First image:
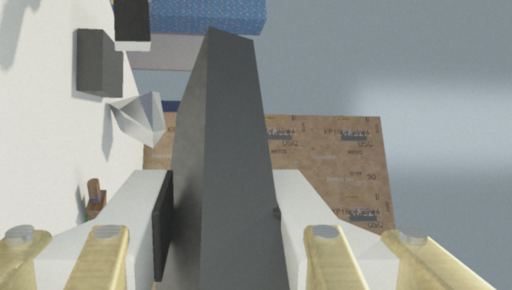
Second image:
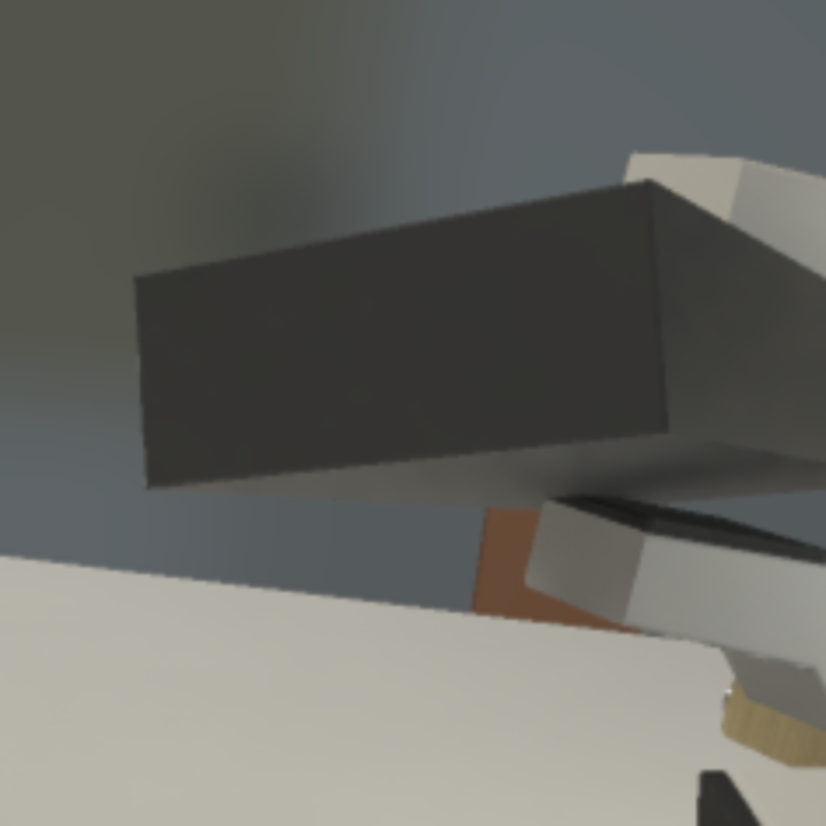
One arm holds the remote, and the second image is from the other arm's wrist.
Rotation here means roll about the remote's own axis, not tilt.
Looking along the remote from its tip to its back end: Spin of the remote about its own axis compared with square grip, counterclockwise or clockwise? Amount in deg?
counterclockwise, 19.2°
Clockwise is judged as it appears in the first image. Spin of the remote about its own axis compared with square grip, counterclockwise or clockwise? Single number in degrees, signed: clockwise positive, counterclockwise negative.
19.2
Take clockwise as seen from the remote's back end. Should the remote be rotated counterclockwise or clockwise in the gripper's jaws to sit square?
counterclockwise
